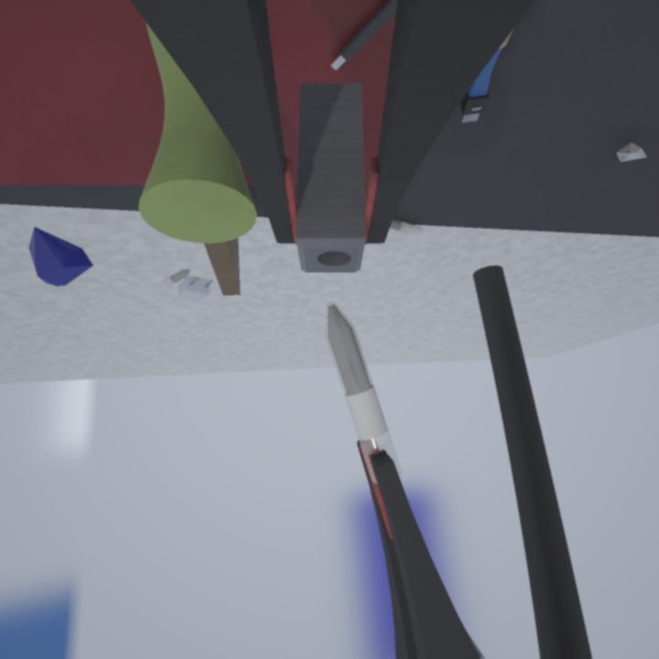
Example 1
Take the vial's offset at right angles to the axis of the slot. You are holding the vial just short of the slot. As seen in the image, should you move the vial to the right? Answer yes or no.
Yes
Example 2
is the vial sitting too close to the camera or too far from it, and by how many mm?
too far from the camera, 7.1 mm
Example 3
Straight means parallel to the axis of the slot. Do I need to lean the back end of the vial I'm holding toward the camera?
Yes.
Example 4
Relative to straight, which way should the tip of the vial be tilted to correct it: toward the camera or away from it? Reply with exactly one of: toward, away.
away
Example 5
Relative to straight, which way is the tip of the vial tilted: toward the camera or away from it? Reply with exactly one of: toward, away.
toward
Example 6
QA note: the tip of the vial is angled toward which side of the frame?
Left
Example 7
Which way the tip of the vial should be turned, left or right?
It should be turned to the right.
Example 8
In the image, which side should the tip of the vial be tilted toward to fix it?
Right
